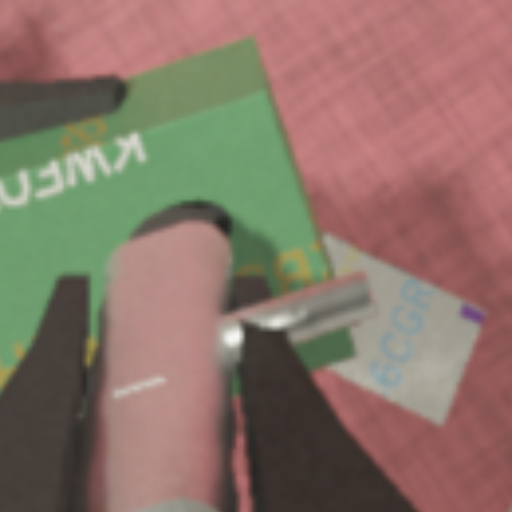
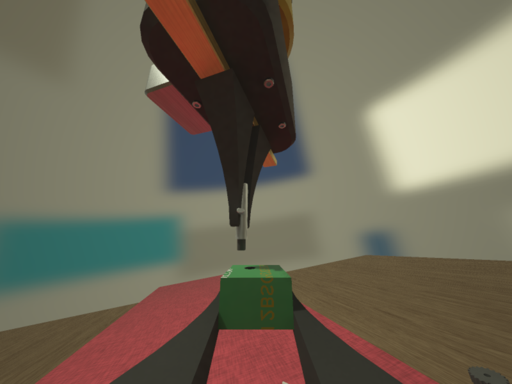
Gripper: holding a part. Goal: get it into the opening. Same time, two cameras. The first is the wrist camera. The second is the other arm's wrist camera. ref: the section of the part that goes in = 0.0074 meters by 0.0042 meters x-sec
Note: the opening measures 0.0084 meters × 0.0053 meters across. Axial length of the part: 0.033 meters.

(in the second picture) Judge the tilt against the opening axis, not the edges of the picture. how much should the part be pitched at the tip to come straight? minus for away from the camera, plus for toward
+1.7°
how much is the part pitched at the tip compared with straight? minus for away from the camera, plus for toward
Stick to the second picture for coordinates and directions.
-1.7°
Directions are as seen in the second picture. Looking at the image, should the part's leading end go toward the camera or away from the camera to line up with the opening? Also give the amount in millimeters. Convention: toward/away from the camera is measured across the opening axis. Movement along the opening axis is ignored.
0.3 mm toward
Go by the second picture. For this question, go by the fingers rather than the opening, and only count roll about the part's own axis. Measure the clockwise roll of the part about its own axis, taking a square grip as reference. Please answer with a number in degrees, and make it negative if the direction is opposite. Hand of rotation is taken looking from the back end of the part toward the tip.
-20.4
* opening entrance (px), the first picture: (185, 233)
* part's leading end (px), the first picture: (170, 232)
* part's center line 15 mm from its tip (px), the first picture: (162, 345)
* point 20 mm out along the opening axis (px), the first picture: (187, 374)
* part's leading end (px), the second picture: (241, 250)
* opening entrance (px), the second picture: (250, 267)
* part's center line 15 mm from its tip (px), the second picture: (241, 219)
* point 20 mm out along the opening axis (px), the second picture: (250, 225)
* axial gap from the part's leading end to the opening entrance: 8.2 mm
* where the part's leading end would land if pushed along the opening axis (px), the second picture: (240, 267)
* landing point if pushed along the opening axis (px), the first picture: (171, 187)
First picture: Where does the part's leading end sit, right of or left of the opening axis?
left
